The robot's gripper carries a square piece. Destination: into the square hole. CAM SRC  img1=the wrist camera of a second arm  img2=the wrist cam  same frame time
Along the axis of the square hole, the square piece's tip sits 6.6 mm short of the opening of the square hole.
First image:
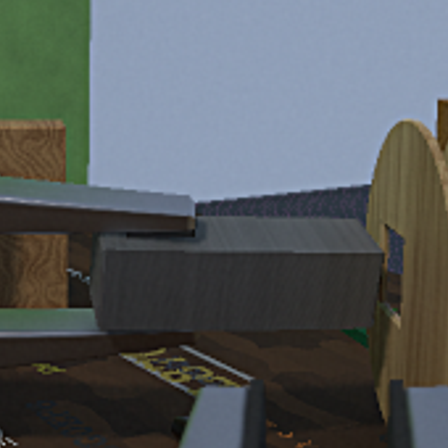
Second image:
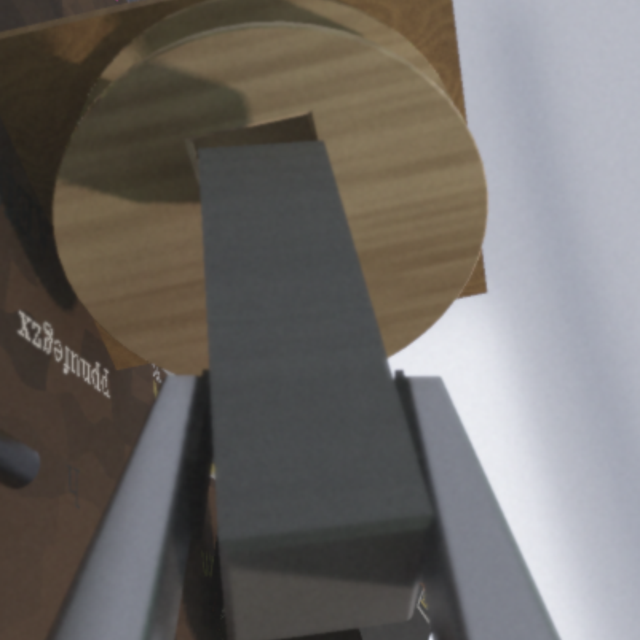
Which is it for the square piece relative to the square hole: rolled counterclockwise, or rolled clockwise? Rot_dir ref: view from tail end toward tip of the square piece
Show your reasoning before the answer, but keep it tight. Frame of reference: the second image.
Across its tip, its midline runs from (206, 195) to (316, 187)
Matched to the square hole, that would run from (208, 204) to (315, 178)
So it's rolled about 12° clockwise
Answer: Clockwise

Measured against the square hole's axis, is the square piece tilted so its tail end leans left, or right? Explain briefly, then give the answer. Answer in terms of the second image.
Tip at (262, 191)
50 mm back along its center line: (295, 400)
If it were straight, that would be at (269, 375)
The difference has a component of 25.3 px right
At about 7.11 px/mm, that's 25.3 / 7.11 = 3.6 mm
Its tail end leans asin(3.6 / 50) = 4° that way, so its tip points left
Answer: Right

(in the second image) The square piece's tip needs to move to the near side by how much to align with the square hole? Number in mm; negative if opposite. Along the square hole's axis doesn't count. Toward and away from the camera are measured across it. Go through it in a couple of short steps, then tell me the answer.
The second image: tip at (262, 191), square hole at (262, 179)
The first image: tip at (366, 272), square hole at (390, 272)
Let g be the gap along the axis, d the offset away from the second image's camera, and s the offset to the right in the second image
s ≈ -0.2 mm
In the second image it looks 2.3 mm out along the axis: 0.5 g + 0.87 d = 2.3
In the first image it looks 6.7 mm out along the axis: 0.97 g - 0.23 d - 0.11 s = 6.7
Solving: g = 6.6 mm, d = -1.2 mm
Answer: -1.2

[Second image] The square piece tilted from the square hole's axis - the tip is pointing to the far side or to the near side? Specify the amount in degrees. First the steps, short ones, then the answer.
If it were straight, the square piece would be seen about 31° from end-on
It's seen about 37° from end-on
Its tail end leans 37 - 31 = 6° to the far side, so its tip points to the near side
Answer: 6° to the near side
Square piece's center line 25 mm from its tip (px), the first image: (282, 272)
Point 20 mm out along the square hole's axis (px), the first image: (321, 274)
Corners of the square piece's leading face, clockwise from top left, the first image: (360, 222), (385, 254), (373, 323), (349, 289)
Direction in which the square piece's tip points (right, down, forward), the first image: [0.95, 0.05, 0.32]
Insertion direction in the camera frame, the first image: [0.98, 0.01, 0.20]
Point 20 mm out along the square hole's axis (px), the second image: (265, 234)
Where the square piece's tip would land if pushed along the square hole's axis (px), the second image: (261, 174)
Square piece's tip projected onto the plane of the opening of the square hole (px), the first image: (389, 271)

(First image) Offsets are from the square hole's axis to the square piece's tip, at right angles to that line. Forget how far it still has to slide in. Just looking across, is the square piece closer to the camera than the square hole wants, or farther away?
farther away
